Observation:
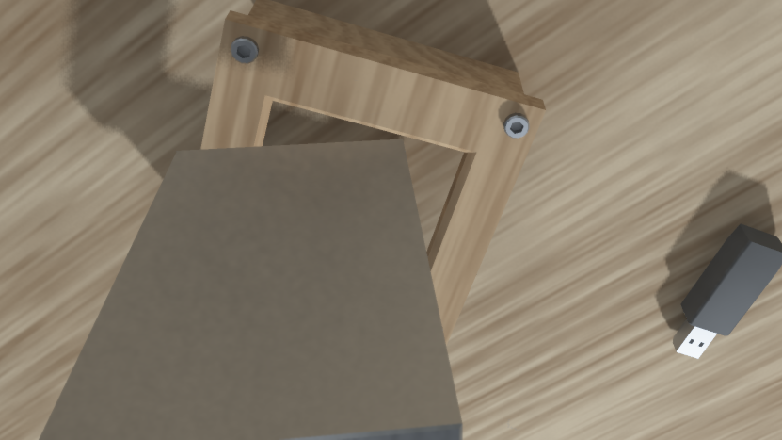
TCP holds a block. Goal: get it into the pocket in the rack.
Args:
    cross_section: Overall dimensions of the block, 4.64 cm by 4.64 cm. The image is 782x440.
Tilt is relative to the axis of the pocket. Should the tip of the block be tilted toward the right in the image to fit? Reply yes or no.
yes

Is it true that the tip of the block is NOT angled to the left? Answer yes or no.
no

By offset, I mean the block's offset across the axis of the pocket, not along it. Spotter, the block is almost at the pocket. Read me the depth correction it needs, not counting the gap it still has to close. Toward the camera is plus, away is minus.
-6.8 mm

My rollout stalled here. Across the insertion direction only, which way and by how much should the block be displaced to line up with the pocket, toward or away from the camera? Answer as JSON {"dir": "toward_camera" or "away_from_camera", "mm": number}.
{"dir": "away_from_camera", "mm": 6.8}

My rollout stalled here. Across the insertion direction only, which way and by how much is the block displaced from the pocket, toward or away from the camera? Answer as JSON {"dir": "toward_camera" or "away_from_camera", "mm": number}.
{"dir": "toward_camera", "mm": 6.8}

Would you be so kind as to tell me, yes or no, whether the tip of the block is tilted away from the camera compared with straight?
Yes

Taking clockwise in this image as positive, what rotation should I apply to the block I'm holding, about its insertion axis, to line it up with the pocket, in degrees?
+18°

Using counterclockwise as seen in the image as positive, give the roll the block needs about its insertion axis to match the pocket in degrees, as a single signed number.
-18

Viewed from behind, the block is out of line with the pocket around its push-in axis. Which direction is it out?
Counterclockwise

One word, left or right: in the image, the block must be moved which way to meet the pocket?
right

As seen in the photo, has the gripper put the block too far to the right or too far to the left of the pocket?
It has put it too far to the left.

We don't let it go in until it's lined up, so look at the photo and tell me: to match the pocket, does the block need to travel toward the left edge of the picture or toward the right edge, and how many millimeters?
Toward the right edge, 9.3 mm
